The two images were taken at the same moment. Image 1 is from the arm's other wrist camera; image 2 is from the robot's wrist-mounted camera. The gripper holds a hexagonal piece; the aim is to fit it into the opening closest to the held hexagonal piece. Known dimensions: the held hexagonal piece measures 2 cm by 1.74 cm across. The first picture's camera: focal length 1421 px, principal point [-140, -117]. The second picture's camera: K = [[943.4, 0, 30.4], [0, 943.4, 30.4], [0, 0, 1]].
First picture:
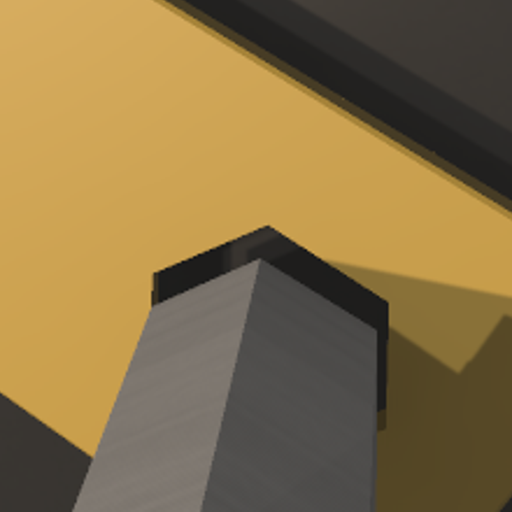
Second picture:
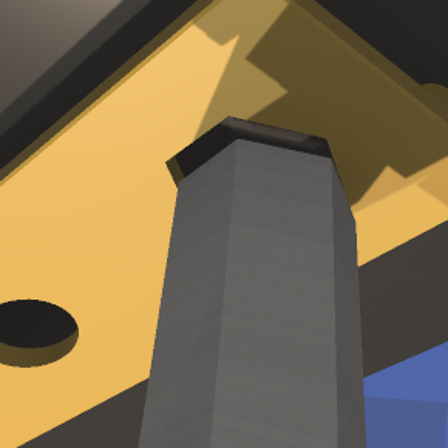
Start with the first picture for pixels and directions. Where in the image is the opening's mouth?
[266, 349]

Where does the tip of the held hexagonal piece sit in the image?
[262, 373]

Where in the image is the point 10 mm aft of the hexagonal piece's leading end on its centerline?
[250, 436]

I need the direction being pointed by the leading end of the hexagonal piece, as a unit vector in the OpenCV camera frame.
[0.35, -0.15, 0.92]

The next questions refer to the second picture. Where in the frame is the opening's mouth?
[256, 184]

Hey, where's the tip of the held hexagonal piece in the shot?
[266, 198]

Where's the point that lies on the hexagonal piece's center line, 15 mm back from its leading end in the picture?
[260, 305]

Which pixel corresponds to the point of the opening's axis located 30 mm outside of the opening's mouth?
[241, 421]

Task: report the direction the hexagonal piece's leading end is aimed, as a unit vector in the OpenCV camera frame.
[0.23, -0.59, 0.77]

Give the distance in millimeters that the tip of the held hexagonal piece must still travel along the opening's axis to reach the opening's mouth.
2 mm

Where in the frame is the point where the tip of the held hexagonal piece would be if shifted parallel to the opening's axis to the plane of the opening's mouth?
[266, 187]

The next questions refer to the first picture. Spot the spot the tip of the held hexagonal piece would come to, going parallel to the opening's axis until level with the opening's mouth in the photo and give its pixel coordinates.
[264, 364]

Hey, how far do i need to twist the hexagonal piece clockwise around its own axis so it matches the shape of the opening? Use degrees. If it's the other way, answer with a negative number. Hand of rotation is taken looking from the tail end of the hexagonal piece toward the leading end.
2

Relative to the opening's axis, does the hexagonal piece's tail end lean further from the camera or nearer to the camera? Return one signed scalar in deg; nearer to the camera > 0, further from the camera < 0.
0

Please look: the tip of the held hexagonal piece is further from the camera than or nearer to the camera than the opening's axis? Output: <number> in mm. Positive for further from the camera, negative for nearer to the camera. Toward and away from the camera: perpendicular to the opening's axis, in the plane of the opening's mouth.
1

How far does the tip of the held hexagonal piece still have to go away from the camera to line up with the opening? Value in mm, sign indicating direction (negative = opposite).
-1

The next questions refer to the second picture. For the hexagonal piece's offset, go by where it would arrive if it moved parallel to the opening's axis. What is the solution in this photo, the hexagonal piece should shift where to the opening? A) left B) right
A

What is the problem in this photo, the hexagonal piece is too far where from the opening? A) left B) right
B
